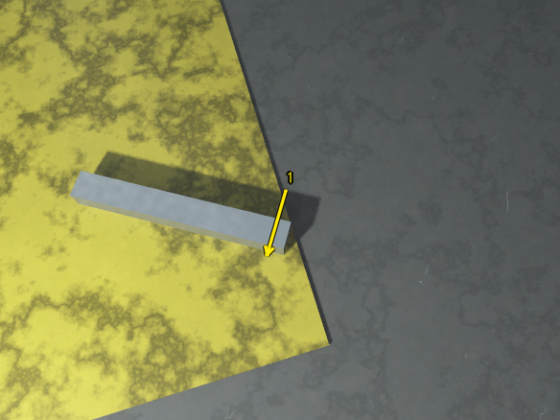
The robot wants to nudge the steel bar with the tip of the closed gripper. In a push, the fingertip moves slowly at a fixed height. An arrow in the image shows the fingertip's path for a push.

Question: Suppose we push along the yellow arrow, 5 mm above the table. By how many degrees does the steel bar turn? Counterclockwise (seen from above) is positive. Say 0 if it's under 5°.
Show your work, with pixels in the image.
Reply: The push goes from (285, 190) to (267, 254).
In the image, it goes mostly down.
The center of mass is at (181, 212).
The push's line passes right of the center of mass.
Pushing down, right of the center of mass, turns it clockwise.
Answer: -20
